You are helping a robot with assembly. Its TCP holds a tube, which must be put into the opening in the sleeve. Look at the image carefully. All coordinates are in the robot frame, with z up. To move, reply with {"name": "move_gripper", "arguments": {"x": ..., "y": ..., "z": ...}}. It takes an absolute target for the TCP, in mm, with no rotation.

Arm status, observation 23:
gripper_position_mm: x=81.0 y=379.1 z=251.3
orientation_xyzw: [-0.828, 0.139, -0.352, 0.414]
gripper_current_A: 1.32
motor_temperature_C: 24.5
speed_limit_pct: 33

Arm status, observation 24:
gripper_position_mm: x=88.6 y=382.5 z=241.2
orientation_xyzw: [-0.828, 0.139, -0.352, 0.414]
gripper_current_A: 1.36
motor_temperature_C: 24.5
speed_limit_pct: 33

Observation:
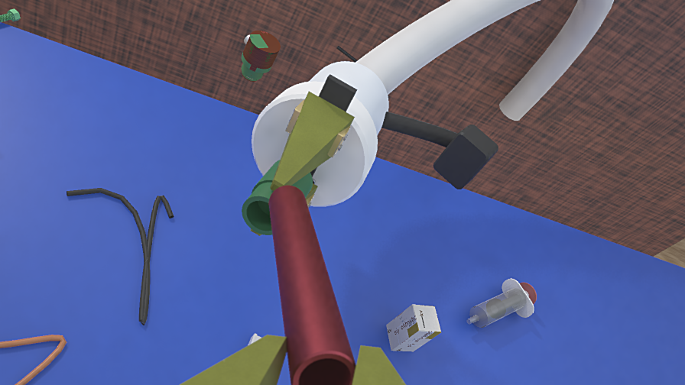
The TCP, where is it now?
x=88.6 y=382.5 z=241.2
